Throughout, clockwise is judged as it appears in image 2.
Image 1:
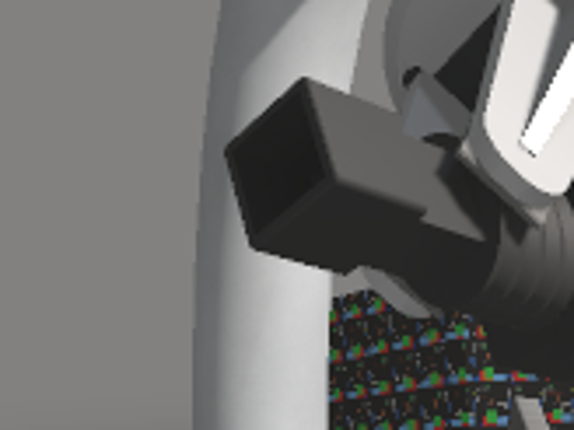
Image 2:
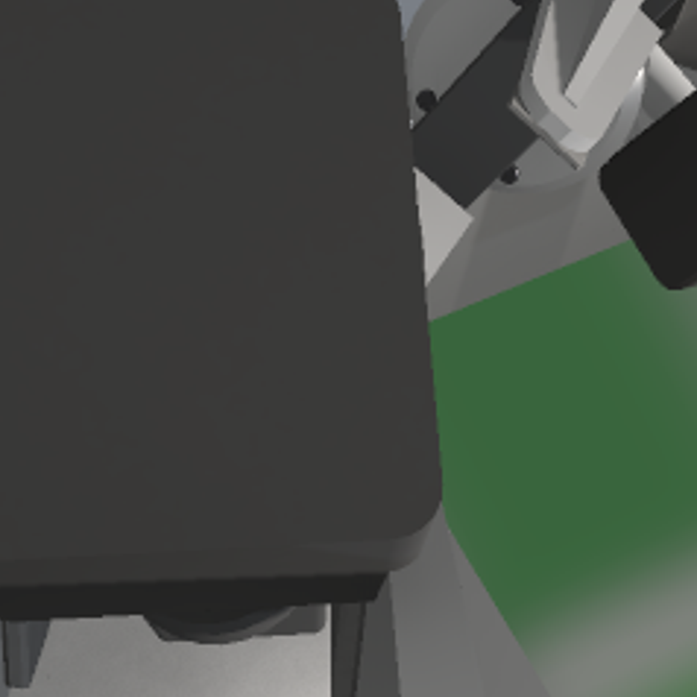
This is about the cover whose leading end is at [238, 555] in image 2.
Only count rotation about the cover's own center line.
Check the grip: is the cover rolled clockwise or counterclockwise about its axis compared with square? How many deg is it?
Counterclockwise, 7 degrees
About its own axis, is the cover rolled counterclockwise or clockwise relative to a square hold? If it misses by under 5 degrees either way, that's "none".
Counterclockwise
